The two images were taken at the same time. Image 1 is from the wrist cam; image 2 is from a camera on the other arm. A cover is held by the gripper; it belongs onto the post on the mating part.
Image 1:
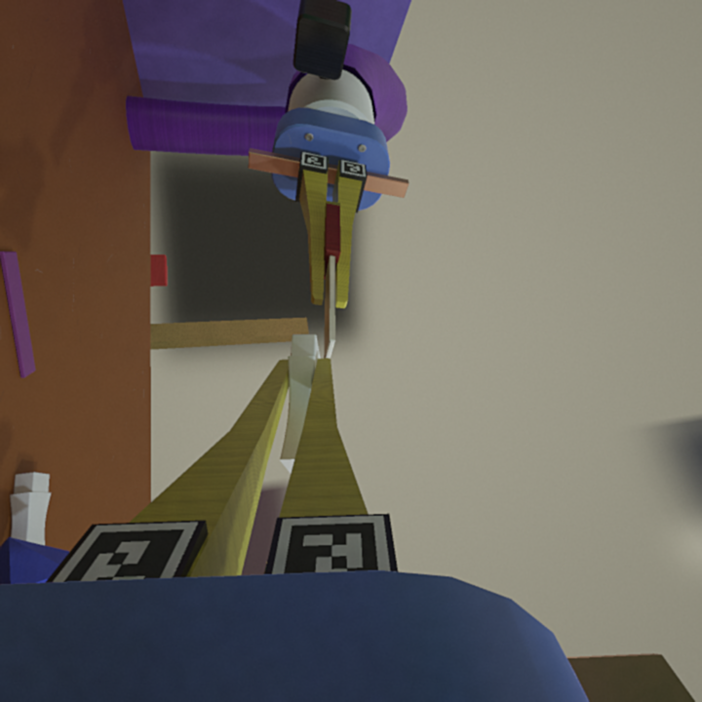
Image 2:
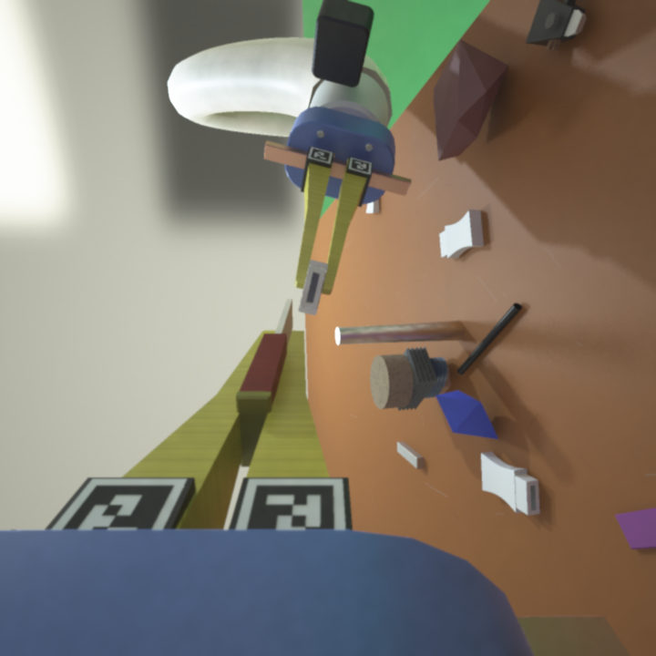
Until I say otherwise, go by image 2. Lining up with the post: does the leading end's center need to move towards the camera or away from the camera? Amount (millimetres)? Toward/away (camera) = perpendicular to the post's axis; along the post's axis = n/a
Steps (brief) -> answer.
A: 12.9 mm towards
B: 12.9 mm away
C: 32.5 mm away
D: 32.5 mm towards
Image 2: leading end at (312,288), post at (290,312)
Image 1: leading end at (306,346), post at (329,351)
Let g be the gap along the axis, d the offset away from image 2's camera, and s the offset to the right in image 2
s ≈ 8.3 mm
In image 2 it looks 15.1 mm out along the axis: 0.3 g - 0.95 d + 0.07 s = 15.1
In image 1 it looks -1.9 mm out along the axis: 0.78 g + 0.62 d + 0.03 s = -1.9
Solving: g = 7.5 mm, d = -12.9 mm
Final answer: B
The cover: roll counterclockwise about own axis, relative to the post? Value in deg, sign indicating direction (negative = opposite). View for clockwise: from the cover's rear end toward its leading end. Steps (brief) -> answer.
Across its leading end, its midline runs from (304,285) to (321,290)
Matched to the post, that would run from (303,288) to (321,288)
So it's rolled about 13° counterclockwise
Final answer: 13
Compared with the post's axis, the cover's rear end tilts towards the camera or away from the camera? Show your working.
Leading end at (312,288)
30 mm back along its center line: (313,287)
If it were straight, that would be at (314,275)
The difference has a component of 11.0 px away from the camera
At about 1.7 px/mm, that's 11.0 / 1.7 = 6.5 mm
Its rear end leans asin(6.5 / 30) = 13° that way, so its leading end points towards the camera
Final answer: away
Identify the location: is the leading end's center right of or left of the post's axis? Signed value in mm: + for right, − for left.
8.3
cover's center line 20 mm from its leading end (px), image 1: (304,394)
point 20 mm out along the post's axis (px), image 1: (329,390)
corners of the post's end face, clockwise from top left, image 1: (330,341), (333,341), (328,360), (325,360)
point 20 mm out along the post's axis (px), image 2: (293,301)
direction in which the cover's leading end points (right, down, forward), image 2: [0.03, 0.10, -0.99]
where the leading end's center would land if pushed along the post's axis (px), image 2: (312,291)
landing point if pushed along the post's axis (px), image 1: (307,332)
